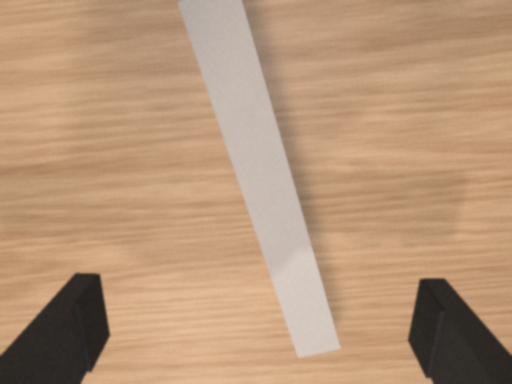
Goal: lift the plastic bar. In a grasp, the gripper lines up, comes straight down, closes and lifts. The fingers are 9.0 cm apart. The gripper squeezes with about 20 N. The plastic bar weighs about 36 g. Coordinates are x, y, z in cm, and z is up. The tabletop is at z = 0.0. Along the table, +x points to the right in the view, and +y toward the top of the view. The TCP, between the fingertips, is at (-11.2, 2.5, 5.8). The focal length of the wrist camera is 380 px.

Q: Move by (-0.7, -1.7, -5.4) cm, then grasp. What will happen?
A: It's held firmly, and lifts cleanly.

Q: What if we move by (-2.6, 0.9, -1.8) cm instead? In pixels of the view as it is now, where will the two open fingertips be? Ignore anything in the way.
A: (43, 248) and (316, 252)
